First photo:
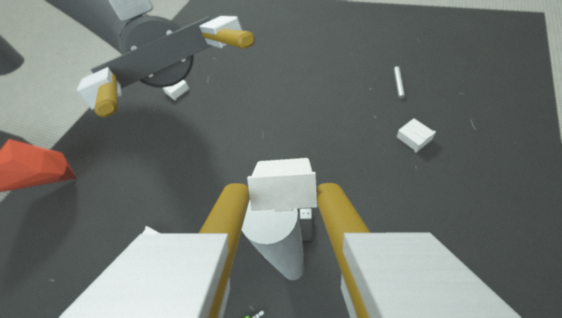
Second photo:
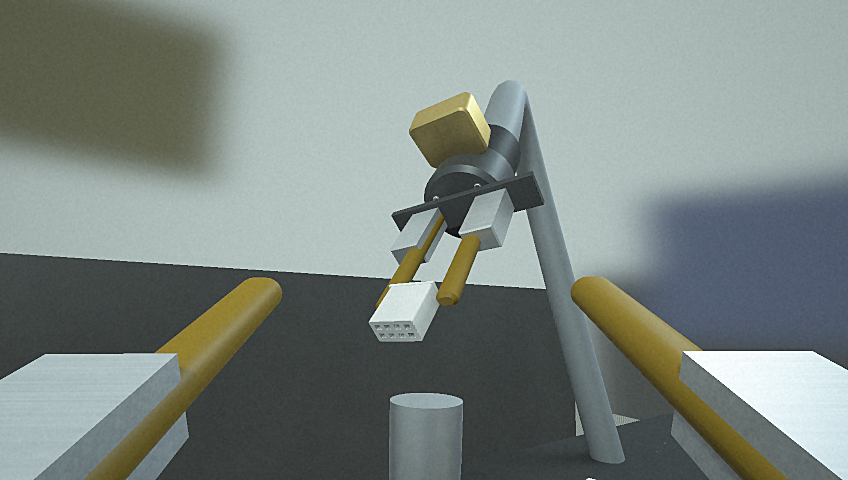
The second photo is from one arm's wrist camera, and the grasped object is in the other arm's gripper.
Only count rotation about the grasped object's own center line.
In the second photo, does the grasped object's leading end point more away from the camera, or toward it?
Toward
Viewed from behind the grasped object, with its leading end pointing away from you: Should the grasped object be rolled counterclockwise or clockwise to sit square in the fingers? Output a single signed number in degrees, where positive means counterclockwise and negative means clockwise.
-4
